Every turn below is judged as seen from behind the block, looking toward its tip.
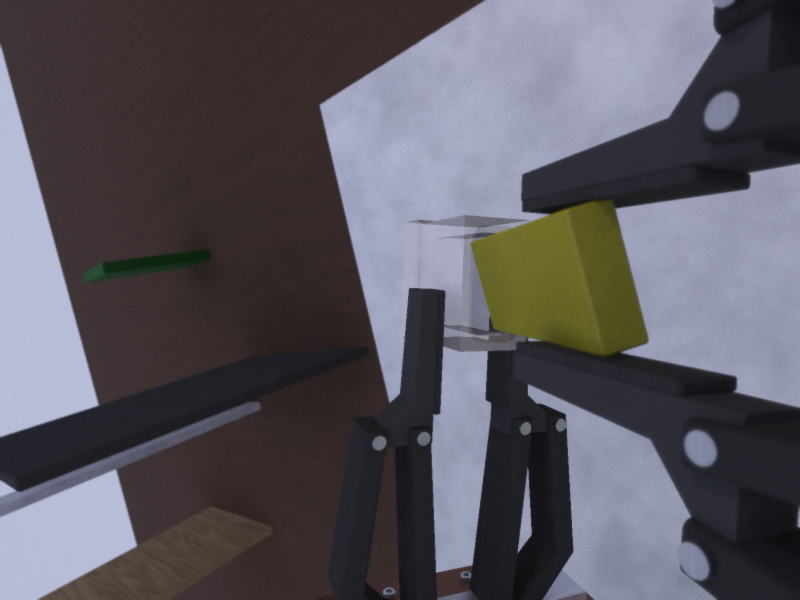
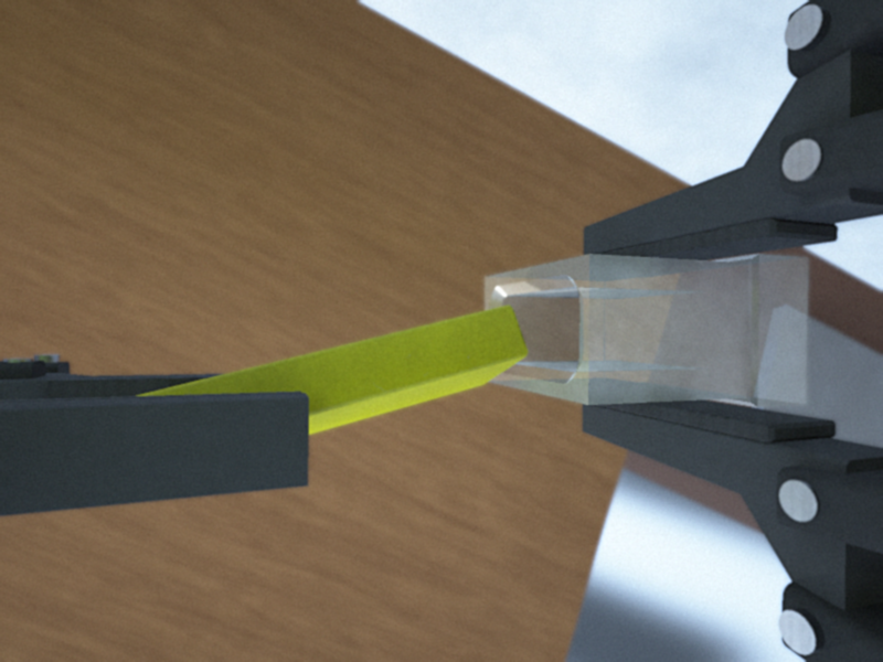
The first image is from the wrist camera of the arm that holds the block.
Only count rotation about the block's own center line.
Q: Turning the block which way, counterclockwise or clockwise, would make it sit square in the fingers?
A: Clockwise

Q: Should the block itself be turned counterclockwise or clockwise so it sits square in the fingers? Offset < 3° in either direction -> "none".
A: Clockwise

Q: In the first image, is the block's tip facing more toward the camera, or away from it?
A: Away
